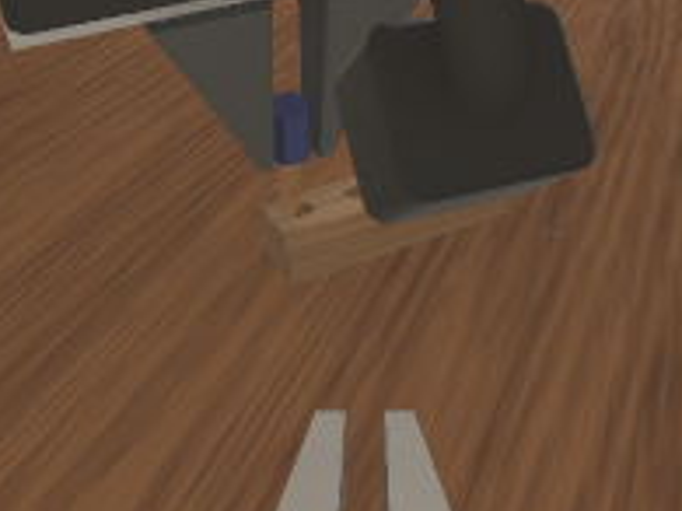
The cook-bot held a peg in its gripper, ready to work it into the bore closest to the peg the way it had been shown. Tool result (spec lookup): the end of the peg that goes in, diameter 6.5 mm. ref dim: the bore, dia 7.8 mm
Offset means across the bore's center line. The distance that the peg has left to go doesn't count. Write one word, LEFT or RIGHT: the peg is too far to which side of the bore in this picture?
LEFT

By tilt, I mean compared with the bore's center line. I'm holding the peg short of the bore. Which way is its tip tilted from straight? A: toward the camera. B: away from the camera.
B

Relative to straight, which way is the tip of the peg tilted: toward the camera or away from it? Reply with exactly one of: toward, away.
away

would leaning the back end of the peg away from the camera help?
yes

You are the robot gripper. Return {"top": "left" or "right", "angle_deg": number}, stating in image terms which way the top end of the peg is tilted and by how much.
{"top": "right", "angle_deg": 6}
